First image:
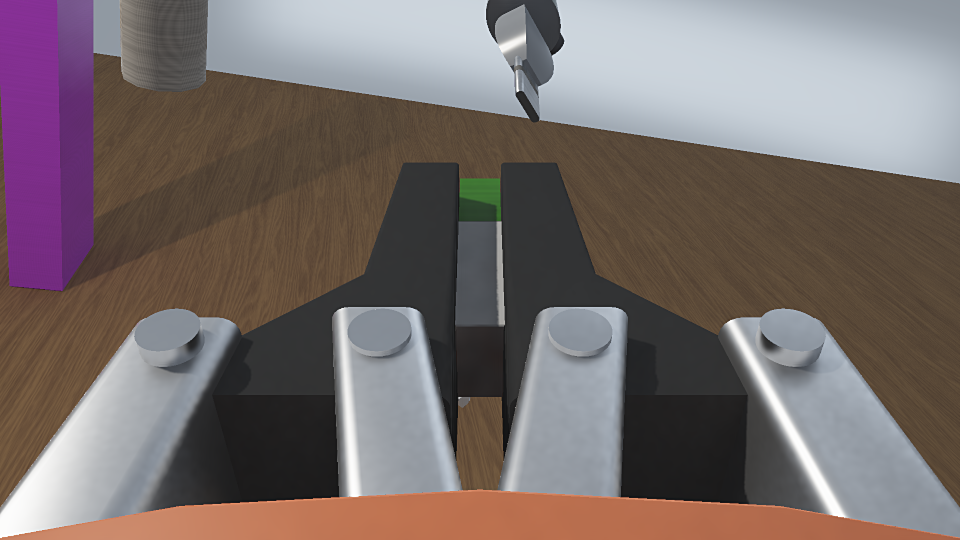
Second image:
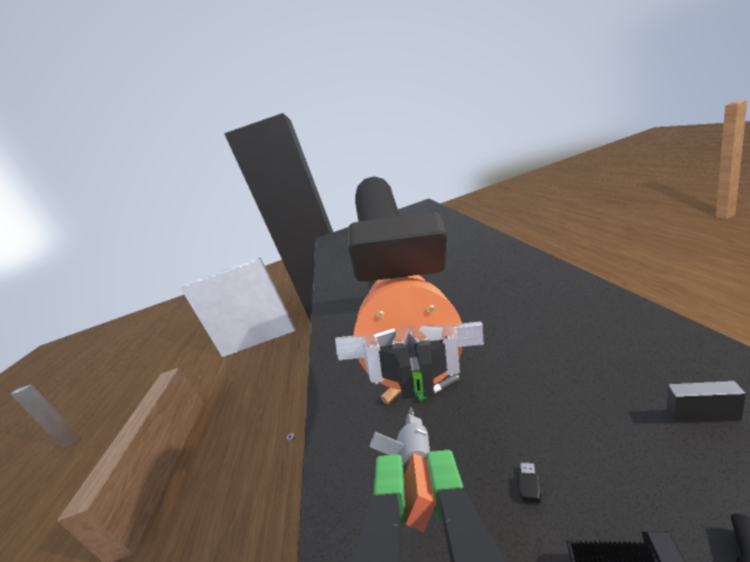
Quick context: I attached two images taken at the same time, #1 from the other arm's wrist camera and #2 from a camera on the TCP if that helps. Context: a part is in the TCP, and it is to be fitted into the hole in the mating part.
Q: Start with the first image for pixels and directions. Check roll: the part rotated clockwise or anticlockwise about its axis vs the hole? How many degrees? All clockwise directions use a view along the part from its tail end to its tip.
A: clockwise, 28.9°
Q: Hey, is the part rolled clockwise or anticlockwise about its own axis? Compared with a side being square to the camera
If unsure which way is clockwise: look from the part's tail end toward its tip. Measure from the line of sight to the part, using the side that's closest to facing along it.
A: clockwise
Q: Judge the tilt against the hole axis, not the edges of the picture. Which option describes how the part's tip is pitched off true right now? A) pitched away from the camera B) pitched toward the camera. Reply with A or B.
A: A
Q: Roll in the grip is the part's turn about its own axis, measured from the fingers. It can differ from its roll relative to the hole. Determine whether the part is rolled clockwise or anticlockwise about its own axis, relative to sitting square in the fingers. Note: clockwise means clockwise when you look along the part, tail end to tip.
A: clockwise
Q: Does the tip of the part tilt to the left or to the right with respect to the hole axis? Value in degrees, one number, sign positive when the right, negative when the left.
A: -1.1
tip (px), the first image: (527, 106)
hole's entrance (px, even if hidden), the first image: (479, 210)
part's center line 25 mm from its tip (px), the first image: (523, 12)
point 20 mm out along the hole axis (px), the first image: (479, 124)
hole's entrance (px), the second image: (418, 385)
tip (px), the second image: (409, 414)
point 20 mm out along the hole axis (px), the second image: (423, 406)
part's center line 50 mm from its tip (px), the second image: (418, 491)
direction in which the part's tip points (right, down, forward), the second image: [0.05, -0.03, 1.00]
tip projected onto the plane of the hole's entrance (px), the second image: (405, 386)
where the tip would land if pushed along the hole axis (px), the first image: (537, 209)
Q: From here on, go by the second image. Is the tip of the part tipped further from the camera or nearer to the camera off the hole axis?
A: further
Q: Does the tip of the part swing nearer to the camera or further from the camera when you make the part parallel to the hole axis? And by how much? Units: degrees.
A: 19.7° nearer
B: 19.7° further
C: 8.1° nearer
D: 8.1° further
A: C
